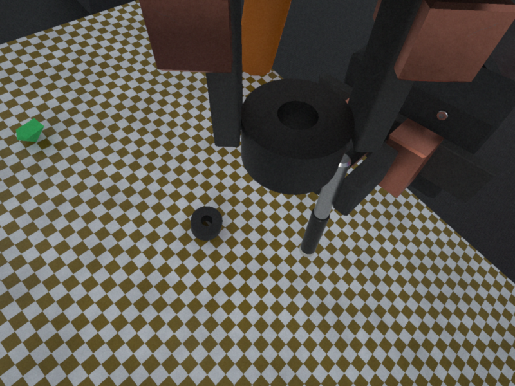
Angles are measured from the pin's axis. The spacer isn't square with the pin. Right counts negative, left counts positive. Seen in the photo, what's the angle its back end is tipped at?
-2°
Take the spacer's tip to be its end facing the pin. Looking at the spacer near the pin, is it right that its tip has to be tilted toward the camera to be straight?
Yes
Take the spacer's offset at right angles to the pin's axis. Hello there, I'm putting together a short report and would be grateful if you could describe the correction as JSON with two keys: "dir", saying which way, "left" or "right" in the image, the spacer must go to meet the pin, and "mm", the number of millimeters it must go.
{"dir": "right", "mm": 22}
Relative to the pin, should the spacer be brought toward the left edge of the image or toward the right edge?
It should be brought toward the right edge.
